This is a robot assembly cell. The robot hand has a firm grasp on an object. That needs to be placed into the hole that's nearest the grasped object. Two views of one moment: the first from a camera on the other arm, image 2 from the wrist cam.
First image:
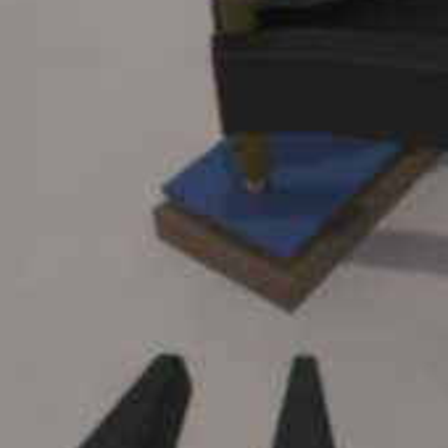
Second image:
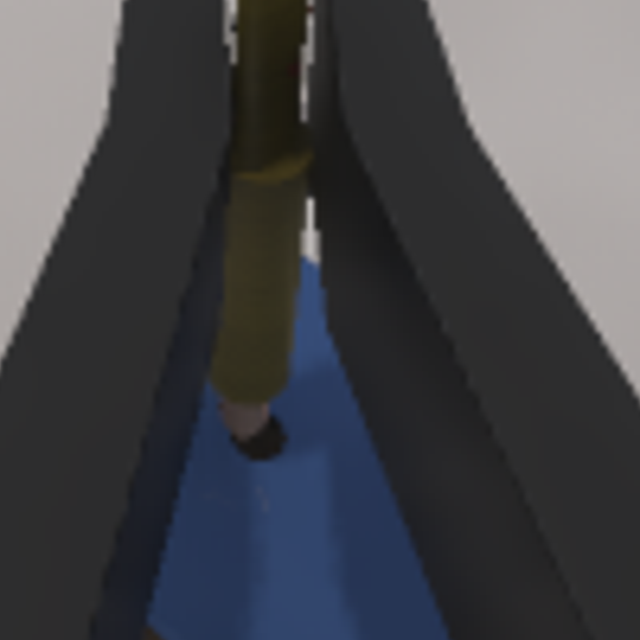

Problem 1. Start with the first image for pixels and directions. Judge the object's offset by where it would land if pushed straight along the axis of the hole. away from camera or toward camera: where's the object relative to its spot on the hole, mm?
toward camera, 1.2 mm

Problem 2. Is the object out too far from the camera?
No

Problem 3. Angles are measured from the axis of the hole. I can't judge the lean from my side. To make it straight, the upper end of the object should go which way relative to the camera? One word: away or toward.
away

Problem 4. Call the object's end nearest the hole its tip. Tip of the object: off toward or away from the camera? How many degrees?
Away, 2°

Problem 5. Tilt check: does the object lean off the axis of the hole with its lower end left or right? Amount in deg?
0°
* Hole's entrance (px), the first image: (260, 186)
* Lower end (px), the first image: (257, 189)
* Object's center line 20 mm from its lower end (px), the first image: (249, 122)
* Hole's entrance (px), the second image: (258, 434)
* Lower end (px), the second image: (242, 424)
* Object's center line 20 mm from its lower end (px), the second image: (255, 239)
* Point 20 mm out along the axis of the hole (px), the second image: (283, 250)
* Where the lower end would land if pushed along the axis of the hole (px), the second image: (242, 426)
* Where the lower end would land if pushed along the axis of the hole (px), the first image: (257, 190)
